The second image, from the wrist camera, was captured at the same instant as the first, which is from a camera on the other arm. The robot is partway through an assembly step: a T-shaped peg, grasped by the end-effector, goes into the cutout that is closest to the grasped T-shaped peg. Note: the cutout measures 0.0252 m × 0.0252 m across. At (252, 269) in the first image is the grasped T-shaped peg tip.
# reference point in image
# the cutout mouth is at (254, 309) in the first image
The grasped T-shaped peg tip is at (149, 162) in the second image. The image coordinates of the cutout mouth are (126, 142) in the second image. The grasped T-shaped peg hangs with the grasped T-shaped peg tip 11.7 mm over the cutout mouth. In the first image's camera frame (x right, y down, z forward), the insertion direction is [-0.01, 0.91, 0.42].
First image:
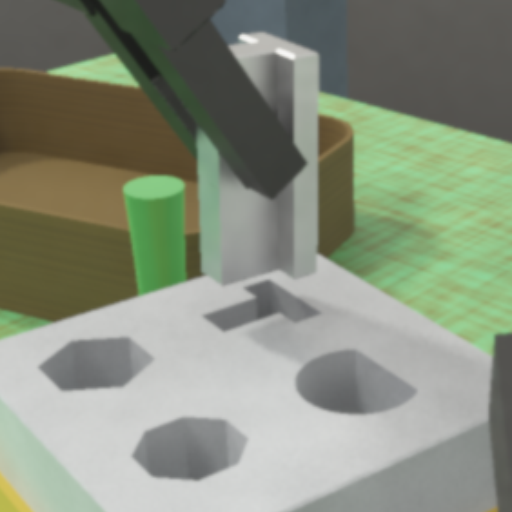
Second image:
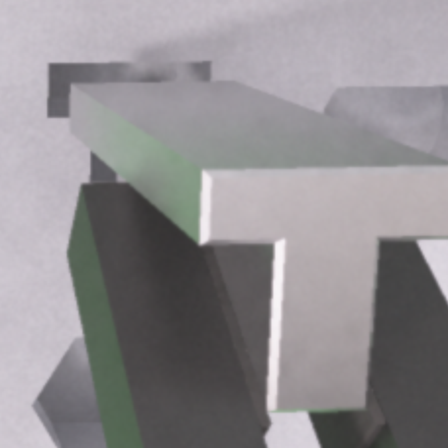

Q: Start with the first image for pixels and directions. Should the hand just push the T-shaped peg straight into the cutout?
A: Yes. It's lined up and straight, so push it straight in.

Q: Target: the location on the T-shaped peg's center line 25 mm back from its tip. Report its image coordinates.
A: (250, 176)

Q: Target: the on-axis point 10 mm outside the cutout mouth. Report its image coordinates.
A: (252, 274)

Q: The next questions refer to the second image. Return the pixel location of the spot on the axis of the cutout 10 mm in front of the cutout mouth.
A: (145, 157)

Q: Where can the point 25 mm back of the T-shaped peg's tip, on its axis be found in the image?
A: (207, 205)

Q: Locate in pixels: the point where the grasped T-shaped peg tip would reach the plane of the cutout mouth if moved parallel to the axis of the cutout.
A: (127, 143)

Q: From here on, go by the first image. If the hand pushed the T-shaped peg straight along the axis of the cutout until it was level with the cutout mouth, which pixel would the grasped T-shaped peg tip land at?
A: (254, 309)

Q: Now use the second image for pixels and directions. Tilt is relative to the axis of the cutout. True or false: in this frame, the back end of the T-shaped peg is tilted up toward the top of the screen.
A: True

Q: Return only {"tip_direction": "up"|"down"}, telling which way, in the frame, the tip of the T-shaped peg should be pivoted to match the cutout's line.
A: {"tip_direction": "up"}
